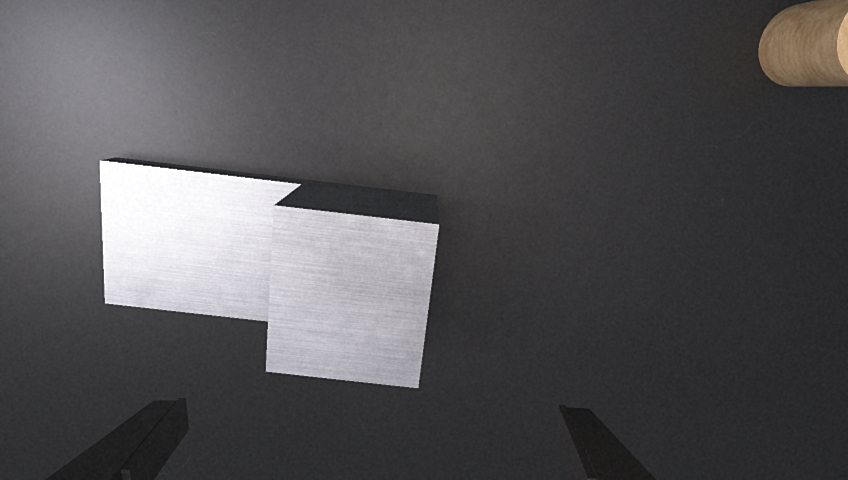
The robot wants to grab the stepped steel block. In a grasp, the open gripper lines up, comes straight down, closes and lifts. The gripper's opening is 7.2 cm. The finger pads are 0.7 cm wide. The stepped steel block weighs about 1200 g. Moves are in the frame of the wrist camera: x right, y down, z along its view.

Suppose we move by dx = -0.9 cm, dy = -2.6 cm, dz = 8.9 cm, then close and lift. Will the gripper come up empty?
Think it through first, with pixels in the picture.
Open fingertips: [268, 263] and [471, 266]
Their height above the table: 1.2 cm
Way in: clear.
The fingers overlap it by 3.3 cm from their tips.
Width at the pads: 4.7 cm
Once gripped, the pads press on it about 5° from head-on.
Weight: about 1200 g
Center of mass: [319, 267], 1.5 cm horizontally from the middle of where it's gripped
The pads can hold that.
Answer: No.

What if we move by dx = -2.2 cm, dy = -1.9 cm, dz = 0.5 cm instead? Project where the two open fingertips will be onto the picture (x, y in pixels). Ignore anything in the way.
[91, 315] and [443, 321]

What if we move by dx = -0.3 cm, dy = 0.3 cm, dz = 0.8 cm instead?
[190, 417] and [532, 423]
